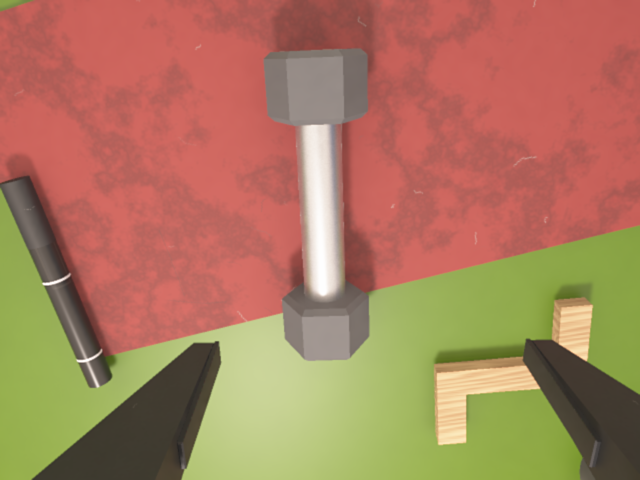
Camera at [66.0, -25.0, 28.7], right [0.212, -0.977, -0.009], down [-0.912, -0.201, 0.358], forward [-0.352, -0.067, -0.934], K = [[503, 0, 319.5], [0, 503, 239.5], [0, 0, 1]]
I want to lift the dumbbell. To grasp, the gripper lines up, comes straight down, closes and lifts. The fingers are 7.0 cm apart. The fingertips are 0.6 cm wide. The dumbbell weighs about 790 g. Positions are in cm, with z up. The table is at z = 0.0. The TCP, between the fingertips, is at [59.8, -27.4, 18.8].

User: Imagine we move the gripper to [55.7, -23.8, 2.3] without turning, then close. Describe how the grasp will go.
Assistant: A finger hits the dumbbell on the way in.

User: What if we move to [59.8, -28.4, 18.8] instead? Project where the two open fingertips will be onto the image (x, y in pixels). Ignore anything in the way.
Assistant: [259, 359] and [561, 356]

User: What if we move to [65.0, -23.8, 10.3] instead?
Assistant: [184, 69] and [385, 65]

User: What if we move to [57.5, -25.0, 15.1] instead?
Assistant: [156, 331] and [380, 329]

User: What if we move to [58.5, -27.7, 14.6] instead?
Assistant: [246, 313] and [467, 311]
